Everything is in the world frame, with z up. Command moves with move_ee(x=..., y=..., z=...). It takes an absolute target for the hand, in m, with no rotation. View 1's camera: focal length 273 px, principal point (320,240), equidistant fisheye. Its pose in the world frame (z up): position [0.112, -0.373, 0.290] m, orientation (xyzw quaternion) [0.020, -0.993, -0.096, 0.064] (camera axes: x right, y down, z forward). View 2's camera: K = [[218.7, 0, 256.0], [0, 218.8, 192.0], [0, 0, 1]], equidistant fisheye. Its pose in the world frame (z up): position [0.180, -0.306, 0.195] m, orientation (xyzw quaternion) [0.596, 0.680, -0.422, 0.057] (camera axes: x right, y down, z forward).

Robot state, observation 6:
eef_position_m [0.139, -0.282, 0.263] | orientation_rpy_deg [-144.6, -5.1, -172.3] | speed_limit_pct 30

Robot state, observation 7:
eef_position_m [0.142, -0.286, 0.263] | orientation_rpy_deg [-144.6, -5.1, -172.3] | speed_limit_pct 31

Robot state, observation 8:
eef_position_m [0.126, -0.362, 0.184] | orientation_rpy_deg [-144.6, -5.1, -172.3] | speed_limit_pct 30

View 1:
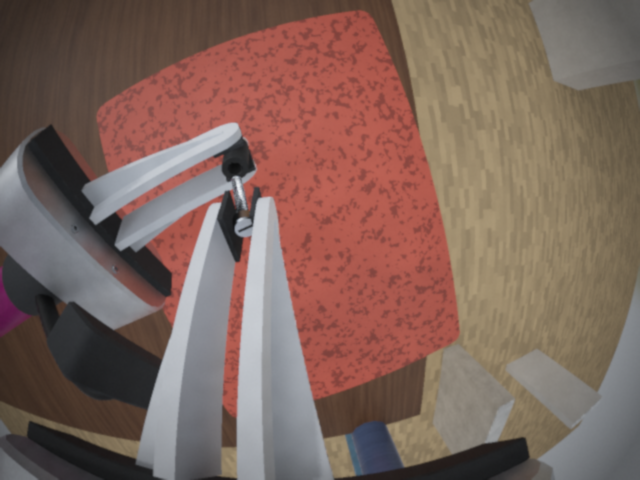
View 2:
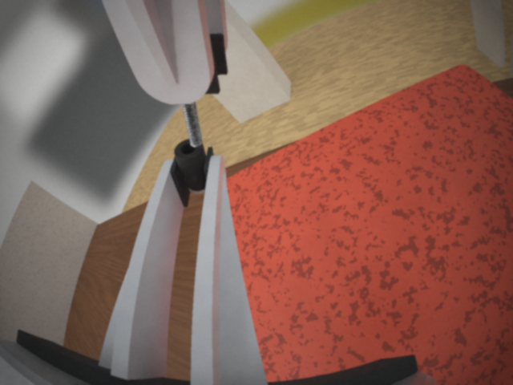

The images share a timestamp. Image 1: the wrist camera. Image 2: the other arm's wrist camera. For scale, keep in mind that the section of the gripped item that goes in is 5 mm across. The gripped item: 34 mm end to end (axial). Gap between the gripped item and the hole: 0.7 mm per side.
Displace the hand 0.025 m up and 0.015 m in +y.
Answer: move_ee(x=0.126, y=-0.347, z=0.209)
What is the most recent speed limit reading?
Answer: 30%
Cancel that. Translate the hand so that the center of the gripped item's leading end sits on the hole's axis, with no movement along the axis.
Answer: move_ee(x=0.127, y=-0.366, z=0.187)
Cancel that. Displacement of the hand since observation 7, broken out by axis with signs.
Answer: [-0.016, -0.076, -0.079]
